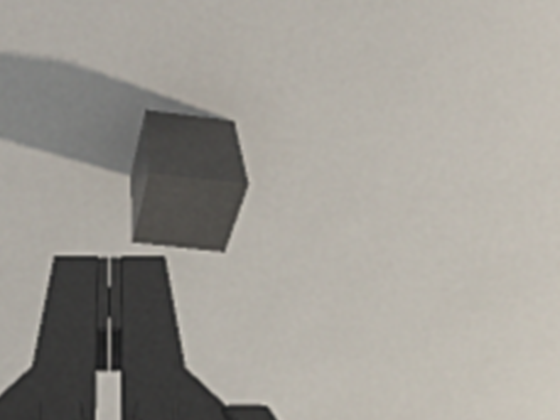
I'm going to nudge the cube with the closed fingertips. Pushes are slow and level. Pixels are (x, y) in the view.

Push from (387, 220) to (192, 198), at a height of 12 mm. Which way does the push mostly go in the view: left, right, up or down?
left

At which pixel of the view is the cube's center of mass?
(184, 180)

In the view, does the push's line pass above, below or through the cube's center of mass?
Below it

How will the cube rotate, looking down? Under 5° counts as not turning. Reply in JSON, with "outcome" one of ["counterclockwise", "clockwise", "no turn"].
{"outcome": "clockwise"}
